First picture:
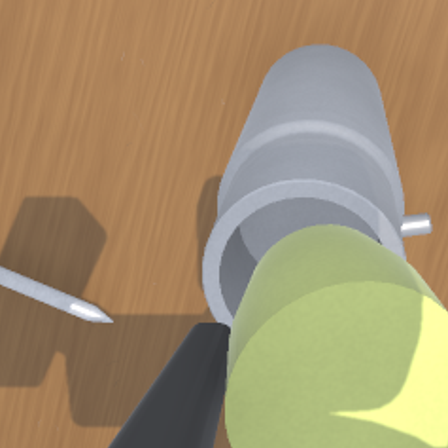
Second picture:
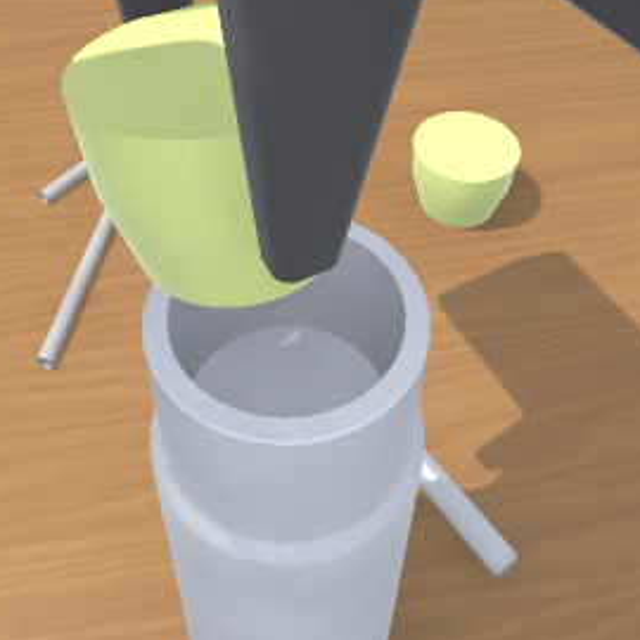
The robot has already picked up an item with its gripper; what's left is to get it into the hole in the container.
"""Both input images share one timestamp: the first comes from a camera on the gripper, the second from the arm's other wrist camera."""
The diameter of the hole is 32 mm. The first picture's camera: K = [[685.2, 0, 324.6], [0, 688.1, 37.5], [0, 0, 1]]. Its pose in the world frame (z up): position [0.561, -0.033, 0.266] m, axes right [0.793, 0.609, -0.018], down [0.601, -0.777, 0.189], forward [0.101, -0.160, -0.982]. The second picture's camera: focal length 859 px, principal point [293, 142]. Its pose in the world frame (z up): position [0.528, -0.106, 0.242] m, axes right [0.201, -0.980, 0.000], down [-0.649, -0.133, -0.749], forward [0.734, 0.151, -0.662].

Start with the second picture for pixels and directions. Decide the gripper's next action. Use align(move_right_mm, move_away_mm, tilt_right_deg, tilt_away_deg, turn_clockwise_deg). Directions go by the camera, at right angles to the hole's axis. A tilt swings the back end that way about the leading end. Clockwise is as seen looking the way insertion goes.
align(5.7, -1.5, 4, -10, 0)
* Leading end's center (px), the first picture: [322, 293]
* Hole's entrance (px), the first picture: [304, 277]
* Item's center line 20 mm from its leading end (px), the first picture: [345, 373]
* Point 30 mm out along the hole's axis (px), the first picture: [294, 389]
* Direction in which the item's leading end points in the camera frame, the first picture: [-0.17, -0.19, 0.97]
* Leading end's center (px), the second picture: [240, 239]
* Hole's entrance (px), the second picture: [286, 310]
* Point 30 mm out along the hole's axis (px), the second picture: [284, 142]
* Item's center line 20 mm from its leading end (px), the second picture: [220, 99]
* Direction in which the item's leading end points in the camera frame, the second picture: [0.08, 0.85, 0.52]
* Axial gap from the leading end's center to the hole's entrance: 13 mm
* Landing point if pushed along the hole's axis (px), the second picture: [244, 303]
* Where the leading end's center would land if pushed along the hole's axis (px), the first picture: [323, 254]
